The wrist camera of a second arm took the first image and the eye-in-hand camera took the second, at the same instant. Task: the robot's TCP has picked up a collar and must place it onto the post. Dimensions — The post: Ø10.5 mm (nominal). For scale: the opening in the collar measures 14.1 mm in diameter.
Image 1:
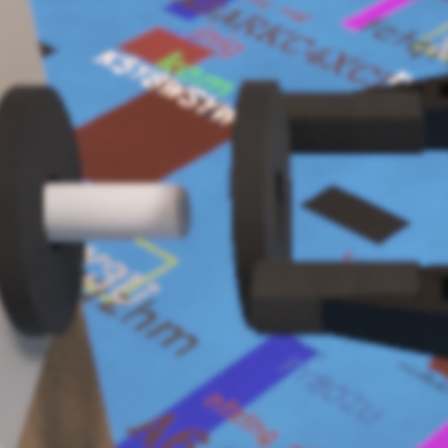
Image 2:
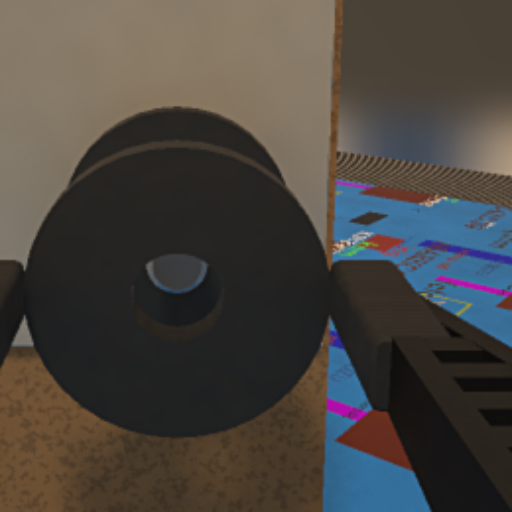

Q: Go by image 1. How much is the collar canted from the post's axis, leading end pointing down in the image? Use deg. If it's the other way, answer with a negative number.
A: 0.0
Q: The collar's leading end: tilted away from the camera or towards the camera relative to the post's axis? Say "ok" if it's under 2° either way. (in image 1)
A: ok
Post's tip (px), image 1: (187, 211)
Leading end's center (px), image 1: (248, 206)
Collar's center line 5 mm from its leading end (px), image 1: (275, 206)
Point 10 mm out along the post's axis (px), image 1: (240, 211)
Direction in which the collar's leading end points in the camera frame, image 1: [-1.00, 0.00, 0.00]
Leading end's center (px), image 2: (177, 284)
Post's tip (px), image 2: (177, 266)
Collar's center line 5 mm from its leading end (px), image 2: (177, 296)
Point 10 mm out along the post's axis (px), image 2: (177, 287)
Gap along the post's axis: 11.6 mm
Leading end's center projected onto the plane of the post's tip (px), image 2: (177, 260)
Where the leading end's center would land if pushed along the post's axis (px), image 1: (186, 206)
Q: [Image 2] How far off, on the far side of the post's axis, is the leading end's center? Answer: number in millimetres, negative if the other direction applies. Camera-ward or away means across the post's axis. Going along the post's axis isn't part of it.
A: -1.1
